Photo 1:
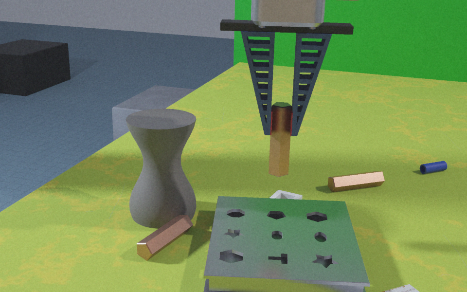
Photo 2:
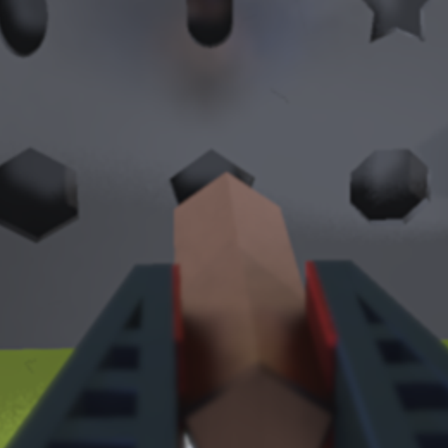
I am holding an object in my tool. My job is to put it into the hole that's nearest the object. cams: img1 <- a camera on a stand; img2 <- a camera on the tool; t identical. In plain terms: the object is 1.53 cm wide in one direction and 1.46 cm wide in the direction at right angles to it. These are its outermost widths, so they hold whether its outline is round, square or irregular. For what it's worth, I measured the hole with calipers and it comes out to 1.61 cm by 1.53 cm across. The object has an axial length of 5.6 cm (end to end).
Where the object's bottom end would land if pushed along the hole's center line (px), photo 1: (275, 220)
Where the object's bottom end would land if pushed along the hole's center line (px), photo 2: (214, 139)
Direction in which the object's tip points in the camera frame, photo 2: [-0.01, -0.32, 0.95]
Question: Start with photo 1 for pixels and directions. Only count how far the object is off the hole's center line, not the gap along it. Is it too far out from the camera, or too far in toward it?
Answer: Too far in toward the camera, 10.2 mm.
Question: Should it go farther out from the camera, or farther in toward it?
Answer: Farther out from the camera, 10.2 mm.
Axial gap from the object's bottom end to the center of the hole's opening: 4.11 cm
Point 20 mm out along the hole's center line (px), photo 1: (277, 192)
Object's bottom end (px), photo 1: (278, 173)
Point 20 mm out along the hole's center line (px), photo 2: (216, 232)
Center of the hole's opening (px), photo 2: (211, 192)
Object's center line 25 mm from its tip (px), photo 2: (237, 297)
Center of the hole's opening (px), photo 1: (276, 214)
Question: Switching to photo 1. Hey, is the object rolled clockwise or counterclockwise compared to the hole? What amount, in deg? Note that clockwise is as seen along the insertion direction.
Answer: 0°
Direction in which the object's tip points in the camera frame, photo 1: [-0.02, 0.94, 0.34]
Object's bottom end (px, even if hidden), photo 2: (226, 222)
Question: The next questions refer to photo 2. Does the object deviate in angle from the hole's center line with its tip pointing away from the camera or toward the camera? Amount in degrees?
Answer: 0°
